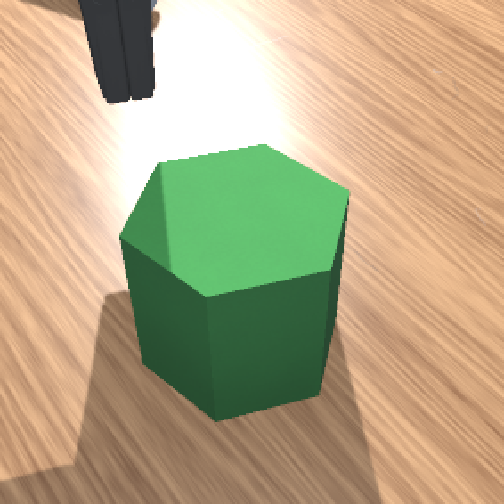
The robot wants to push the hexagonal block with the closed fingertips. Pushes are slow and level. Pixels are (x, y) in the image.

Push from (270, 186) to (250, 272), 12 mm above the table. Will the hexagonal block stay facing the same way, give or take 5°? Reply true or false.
true

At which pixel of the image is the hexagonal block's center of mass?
(240, 282)

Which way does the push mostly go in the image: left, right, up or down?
down
